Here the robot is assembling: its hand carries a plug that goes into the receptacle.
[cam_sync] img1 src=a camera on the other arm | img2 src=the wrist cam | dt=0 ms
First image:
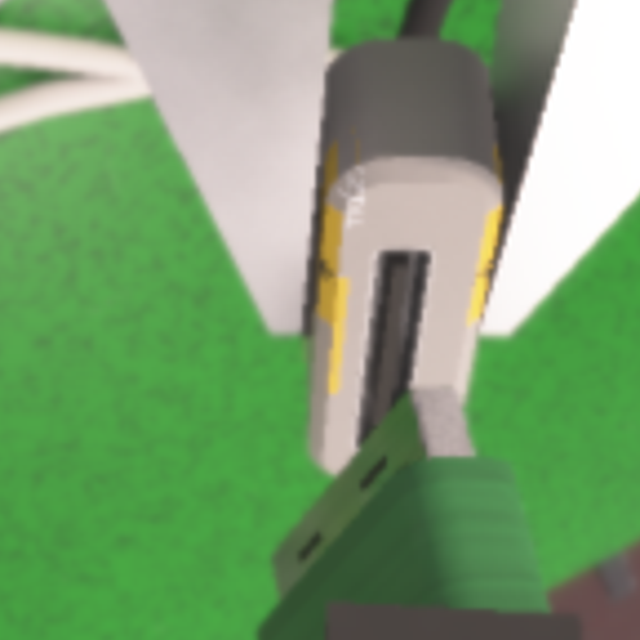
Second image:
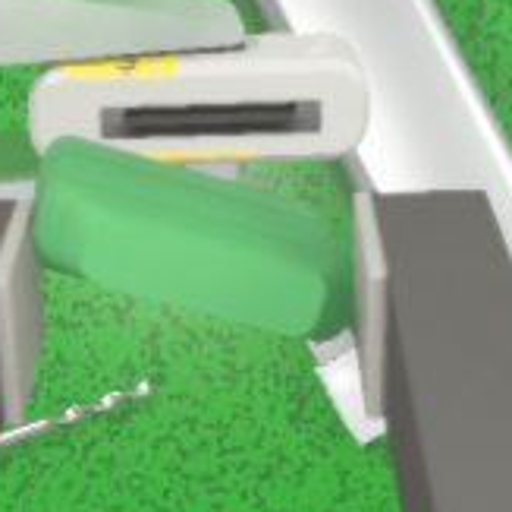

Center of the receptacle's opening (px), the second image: (210, 120)
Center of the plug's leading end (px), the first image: (356, 477)
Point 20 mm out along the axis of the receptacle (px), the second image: (211, 169)
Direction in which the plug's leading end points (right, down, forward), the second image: [-0.13, -0.17, 0.98]
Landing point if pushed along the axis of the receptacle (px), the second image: (174, 149)
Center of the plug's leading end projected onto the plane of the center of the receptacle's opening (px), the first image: (349, 323)
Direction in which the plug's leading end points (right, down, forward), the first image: [-0.16, -0.87, 0.48]
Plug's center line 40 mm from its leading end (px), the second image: (203, 274)

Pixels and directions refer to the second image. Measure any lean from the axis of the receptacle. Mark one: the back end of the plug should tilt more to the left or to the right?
left

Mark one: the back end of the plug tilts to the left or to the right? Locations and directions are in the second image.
right

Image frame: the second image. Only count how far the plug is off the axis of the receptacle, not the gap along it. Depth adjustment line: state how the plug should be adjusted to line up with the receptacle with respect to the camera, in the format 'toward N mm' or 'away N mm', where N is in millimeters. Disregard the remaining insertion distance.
toward 4.6 mm

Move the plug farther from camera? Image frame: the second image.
No

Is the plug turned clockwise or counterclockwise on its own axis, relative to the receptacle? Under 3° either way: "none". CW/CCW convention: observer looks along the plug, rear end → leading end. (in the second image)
Clockwise

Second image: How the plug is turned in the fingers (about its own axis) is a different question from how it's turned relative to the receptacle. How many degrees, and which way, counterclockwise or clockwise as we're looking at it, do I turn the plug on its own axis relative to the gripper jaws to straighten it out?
19 degrees counterclockwise

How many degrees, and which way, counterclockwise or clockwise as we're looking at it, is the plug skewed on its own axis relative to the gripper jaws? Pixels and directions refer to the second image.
19 degrees clockwise
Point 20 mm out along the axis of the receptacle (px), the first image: (401, 535)

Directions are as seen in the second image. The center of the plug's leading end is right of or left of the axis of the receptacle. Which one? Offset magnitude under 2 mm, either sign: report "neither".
Left

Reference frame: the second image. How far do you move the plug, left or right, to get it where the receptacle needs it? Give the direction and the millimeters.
5.2 mm right
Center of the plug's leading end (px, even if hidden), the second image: (172, 193)
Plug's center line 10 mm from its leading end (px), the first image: (379, 579)
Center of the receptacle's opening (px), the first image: (390, 357)
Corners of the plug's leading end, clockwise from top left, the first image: (410, 384), (459, 386), (311, 555), (267, 555)
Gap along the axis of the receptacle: 17.2 mm

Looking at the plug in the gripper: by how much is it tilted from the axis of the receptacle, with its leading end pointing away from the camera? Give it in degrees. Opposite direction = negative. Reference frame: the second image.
+9

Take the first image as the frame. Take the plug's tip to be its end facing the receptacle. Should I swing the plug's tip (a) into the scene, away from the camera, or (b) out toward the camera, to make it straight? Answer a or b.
a

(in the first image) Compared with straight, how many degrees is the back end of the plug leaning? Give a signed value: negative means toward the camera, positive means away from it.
+7°

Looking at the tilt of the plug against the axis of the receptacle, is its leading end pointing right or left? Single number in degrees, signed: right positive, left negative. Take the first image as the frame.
-8

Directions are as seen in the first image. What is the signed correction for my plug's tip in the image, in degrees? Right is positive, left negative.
8°
